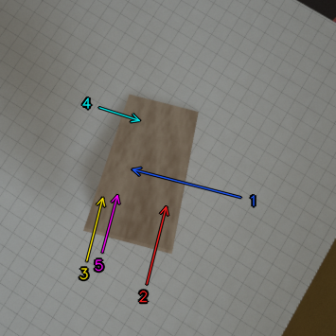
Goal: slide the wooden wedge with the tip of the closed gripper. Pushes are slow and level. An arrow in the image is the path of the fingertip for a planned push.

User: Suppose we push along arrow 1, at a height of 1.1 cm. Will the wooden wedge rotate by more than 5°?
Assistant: Yes.
